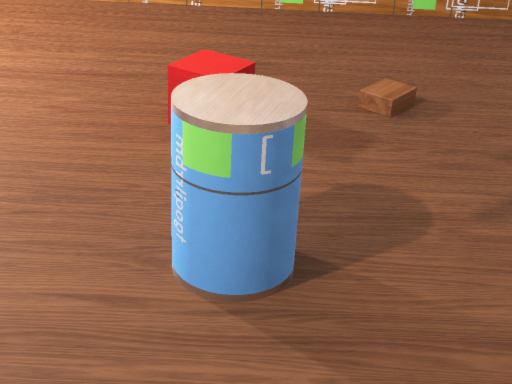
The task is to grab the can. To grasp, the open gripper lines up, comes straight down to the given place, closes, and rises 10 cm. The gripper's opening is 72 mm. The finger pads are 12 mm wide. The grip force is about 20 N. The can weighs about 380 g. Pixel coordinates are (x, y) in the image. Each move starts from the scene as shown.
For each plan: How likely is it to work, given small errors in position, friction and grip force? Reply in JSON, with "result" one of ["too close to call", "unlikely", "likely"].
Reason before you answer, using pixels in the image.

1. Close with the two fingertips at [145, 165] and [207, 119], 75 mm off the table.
Way in: clear.
The fingers overlap it by 35 mm from their tips.
They meet a corner or a slope.
That's too steep for friction to hold.
Answer: {"result": "unlikely"}

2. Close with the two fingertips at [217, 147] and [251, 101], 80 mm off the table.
Way in: a finger hits the can at [228, 99].
Answer: {"result": "unlikely"}
